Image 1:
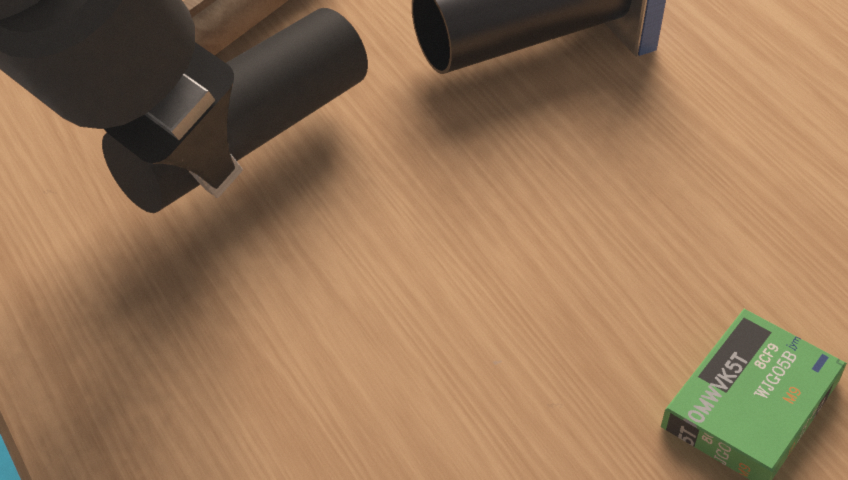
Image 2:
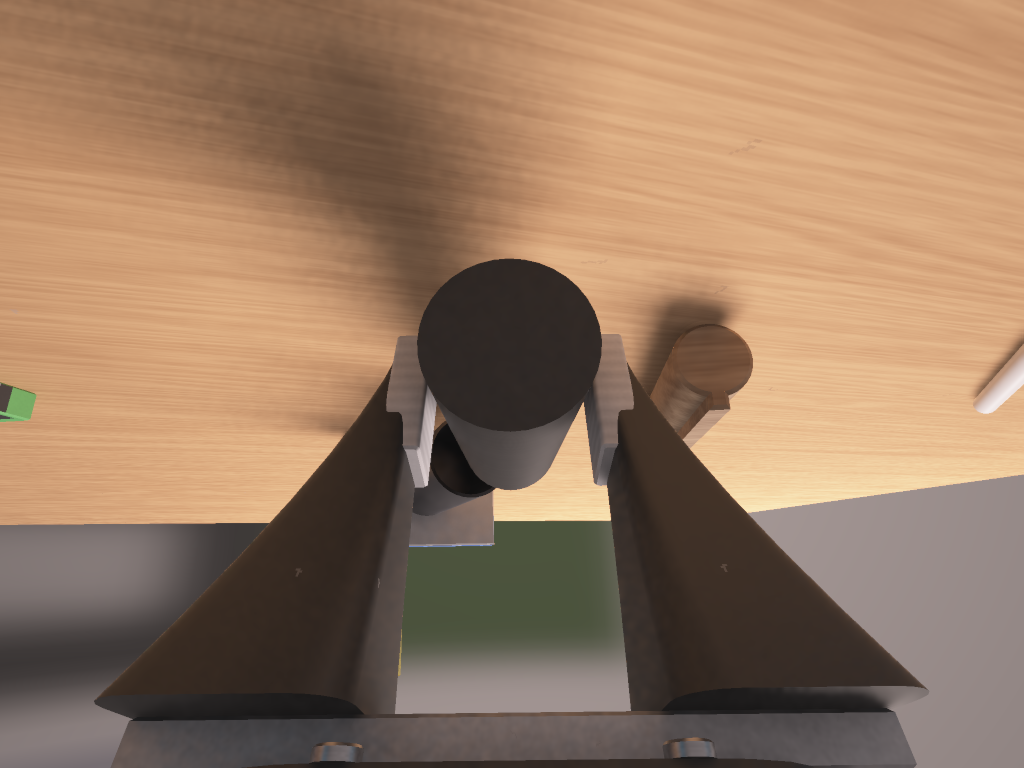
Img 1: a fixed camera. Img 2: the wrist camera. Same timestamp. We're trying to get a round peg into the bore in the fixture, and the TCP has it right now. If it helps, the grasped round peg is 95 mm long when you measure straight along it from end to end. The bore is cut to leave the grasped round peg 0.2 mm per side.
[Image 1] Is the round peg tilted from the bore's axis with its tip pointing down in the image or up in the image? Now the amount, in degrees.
up, 12°
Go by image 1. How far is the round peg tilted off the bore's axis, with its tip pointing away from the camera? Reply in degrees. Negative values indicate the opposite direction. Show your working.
If it were straight, the round peg would be seen about 73° from end-on
It's seen about 56° from end-on
Its rear end leans 73 - 56 = 17° toward the camera, so its tip points away from the camera
So: 17
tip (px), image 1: (338, 46)
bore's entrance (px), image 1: (431, 31)
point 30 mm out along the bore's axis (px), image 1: (358, 53)
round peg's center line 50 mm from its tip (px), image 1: (235, 109)
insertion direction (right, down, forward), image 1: [0.89, -0.32, 0.31]
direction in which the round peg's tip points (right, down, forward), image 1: [0.68, -0.51, 0.53]
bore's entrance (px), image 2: (470, 454)
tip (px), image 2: (510, 443)
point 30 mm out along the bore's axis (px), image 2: (495, 438)
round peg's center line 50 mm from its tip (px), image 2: (510, 407)
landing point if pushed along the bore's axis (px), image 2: (477, 463)
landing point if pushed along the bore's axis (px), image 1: (427, 19)
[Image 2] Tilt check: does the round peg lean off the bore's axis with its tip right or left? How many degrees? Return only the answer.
right, 21°
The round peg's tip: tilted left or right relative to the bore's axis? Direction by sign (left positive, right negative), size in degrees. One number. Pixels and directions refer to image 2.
-21
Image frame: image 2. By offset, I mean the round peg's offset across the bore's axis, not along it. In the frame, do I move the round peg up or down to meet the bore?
up
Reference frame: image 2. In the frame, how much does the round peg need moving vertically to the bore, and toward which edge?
3.2 mm, toward the top edge
